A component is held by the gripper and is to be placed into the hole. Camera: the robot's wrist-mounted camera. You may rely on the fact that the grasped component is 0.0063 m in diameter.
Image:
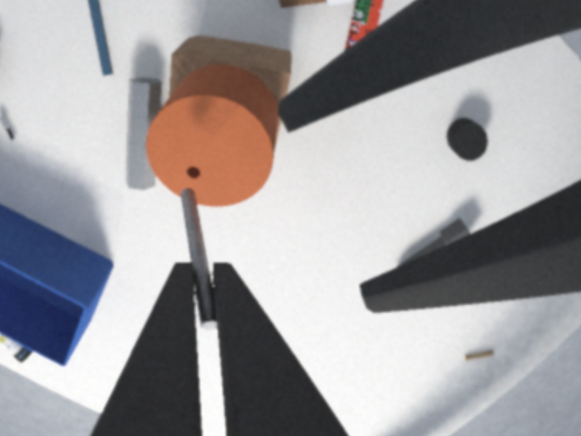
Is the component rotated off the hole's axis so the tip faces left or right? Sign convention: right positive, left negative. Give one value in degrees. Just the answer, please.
-19
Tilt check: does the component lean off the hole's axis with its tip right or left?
left
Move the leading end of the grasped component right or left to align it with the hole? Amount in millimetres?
left, 1.0 mm
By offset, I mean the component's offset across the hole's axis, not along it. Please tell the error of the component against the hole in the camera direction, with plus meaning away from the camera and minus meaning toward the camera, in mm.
-4.3 mm
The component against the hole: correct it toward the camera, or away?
away
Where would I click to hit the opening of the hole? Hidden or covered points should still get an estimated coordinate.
(193, 172)
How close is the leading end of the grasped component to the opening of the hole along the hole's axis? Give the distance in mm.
22.5 mm
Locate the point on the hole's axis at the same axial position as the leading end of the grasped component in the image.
(182, 199)
